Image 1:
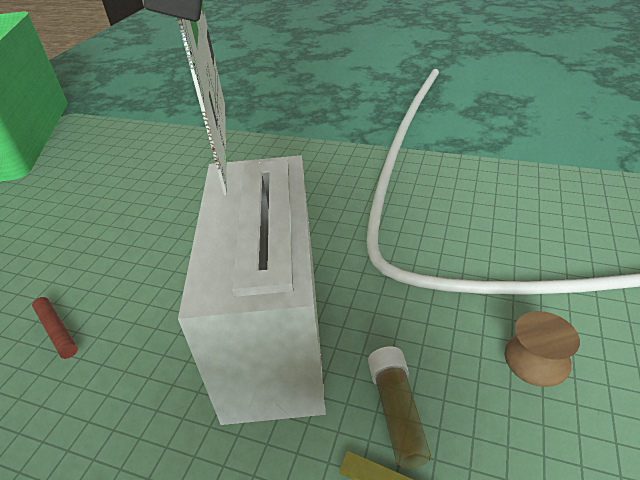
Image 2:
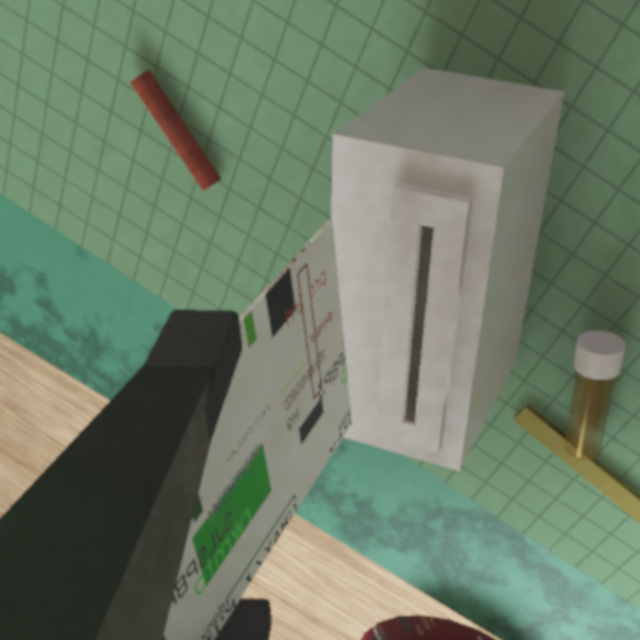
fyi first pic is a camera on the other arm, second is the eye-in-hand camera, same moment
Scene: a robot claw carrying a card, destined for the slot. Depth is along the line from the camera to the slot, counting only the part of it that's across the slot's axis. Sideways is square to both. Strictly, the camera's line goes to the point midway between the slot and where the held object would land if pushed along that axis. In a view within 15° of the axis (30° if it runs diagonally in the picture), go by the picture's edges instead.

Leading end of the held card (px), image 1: (224, 144)
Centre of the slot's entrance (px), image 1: (264, 214)
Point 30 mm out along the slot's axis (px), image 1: (250, 138)
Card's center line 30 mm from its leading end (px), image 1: (204, 59)
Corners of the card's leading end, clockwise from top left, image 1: (222, 106), (225, 106), (227, 192), (224, 193)
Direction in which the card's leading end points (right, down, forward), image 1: [0.06, 0.69, 0.72]
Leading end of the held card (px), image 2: (341, 330)
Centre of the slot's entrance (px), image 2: (417, 332)
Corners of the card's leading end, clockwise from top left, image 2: (329, 225), (333, 225), (351, 418), (348, 418)
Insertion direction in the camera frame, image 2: [0.36, -0.56, 0.75]
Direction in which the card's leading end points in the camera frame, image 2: [0.36, -0.63, 0.69]
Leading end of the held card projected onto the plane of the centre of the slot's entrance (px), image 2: (379, 285)
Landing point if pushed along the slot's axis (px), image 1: (236, 199)

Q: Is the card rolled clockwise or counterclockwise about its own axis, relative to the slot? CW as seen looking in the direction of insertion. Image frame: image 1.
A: Counterclockwise

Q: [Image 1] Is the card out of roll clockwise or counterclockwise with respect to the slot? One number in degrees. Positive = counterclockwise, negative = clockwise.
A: 4

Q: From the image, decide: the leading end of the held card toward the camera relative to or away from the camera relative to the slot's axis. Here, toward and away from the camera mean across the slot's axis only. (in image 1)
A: Away

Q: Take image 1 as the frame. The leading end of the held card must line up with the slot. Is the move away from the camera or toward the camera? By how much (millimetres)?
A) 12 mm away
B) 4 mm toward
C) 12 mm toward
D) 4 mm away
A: C

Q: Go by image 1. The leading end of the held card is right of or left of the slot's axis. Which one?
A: Left

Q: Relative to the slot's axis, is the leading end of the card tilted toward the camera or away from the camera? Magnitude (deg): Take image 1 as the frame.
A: Away, 5°

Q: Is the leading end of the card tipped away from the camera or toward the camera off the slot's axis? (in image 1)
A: Away

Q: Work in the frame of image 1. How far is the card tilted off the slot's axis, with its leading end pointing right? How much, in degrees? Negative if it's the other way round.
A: 1

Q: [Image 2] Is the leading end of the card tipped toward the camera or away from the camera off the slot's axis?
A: Toward
